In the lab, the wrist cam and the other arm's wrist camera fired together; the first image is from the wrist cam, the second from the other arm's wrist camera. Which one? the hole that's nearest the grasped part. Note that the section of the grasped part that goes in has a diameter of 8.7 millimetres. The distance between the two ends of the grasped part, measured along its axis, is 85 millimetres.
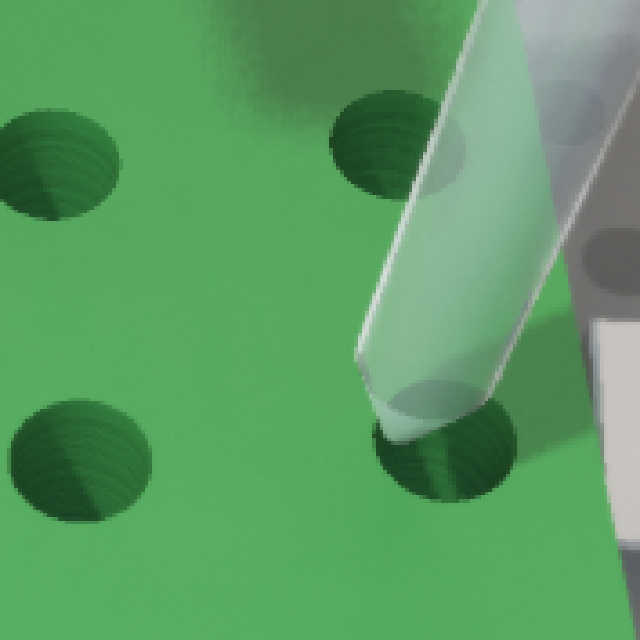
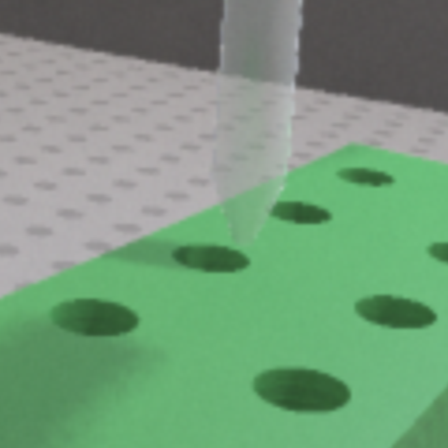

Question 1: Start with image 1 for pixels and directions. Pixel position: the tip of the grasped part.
(399, 428)

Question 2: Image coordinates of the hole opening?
(445, 440)

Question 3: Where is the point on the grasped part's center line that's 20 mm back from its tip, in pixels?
(479, 234)

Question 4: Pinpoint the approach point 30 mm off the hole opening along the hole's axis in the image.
(552, 121)

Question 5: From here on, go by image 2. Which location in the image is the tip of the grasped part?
(242, 242)

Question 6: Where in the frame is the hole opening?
(211, 258)

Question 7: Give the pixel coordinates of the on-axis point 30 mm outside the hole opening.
(238, 9)

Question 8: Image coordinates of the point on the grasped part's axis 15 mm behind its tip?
(253, 117)

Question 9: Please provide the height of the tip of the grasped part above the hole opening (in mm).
2.8 mm

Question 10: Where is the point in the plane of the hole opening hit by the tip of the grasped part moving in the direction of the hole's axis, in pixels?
(240, 264)

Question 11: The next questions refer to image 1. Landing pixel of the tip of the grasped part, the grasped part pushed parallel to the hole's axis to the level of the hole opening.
(392, 453)

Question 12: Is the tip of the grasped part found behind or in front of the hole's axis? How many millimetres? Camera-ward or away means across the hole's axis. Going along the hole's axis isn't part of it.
in front, 2.0 mm

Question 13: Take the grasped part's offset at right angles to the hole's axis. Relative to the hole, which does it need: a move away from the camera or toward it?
away

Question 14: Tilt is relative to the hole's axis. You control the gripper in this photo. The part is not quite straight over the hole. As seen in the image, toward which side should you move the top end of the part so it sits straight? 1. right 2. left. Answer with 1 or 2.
2

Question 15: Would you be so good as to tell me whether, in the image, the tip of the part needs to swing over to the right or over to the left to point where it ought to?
It needs to swing 3° over to the right.

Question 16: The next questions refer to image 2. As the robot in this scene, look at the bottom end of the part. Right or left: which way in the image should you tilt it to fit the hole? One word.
left

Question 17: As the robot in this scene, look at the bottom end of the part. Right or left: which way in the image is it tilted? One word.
right
